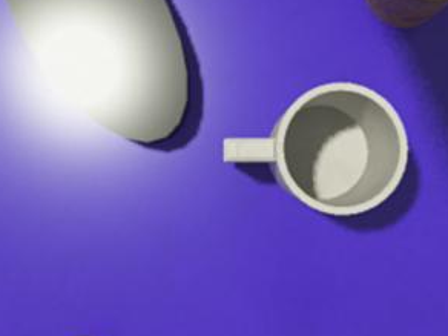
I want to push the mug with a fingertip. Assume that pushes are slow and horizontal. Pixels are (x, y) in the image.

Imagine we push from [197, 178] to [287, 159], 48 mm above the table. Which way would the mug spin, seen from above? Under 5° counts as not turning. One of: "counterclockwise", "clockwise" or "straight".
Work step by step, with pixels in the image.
In the image, it goes mostly right.
The center of mass is at [317, 150].
The push's line passes through the center of mass.
Pushing right, through the center of mass, slides it with almost no turn.
Answer: straight
